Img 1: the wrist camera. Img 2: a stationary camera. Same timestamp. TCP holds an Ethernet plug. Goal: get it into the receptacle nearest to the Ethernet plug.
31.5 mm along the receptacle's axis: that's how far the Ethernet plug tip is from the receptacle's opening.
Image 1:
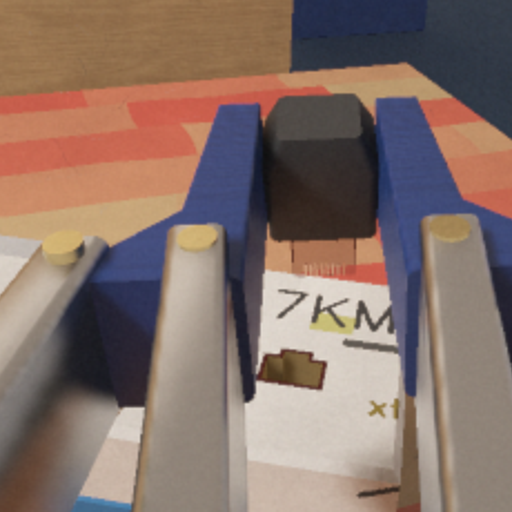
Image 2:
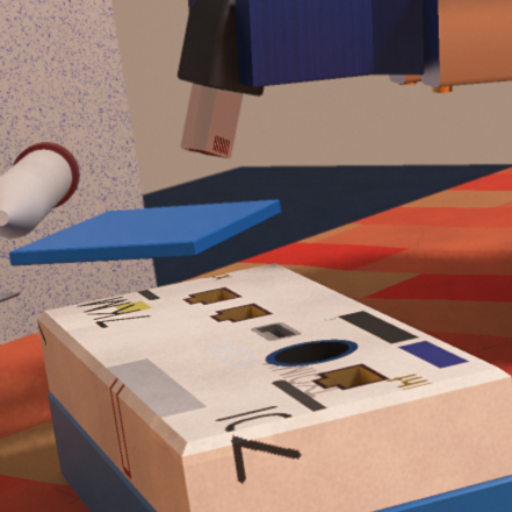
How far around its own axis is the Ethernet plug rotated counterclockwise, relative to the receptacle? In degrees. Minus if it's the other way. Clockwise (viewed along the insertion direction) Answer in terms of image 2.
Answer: 10.0
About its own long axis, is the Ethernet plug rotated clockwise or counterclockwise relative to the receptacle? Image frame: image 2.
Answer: Counterclockwise
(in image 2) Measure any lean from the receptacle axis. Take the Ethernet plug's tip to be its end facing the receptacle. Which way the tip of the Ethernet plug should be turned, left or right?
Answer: It should be turned to the right.
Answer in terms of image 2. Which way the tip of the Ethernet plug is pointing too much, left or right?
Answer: It points too much to the left.
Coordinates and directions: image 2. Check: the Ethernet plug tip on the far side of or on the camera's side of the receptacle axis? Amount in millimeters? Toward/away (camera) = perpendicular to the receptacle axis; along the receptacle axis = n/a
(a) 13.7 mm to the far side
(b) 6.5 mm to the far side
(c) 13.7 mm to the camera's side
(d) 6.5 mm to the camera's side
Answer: b
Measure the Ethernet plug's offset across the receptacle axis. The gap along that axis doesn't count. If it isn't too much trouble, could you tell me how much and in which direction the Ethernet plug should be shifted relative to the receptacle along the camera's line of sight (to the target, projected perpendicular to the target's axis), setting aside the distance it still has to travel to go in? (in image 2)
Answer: 6.5 mm toward the camera
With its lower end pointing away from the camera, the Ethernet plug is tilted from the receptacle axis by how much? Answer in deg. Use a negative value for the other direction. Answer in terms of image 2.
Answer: -2.9
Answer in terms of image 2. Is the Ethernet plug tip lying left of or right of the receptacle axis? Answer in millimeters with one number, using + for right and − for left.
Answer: 3.0
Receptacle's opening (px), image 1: (292, 371)
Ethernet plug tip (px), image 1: (324, 262)
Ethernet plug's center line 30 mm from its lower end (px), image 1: (319, 148)
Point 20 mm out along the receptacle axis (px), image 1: (296, 294)
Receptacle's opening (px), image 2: (214, 296)
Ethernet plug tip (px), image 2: (206, 153)
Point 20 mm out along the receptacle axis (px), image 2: (201, 209)
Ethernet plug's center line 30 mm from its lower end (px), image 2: (231, 22)
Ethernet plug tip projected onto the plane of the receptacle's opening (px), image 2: (227, 288)
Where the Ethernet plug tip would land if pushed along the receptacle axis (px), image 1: (315, 390)
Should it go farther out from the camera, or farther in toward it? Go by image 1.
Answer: Farther out from the camera, 5.1 mm.
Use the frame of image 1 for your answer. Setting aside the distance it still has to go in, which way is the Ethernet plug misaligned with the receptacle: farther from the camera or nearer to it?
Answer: Nearer
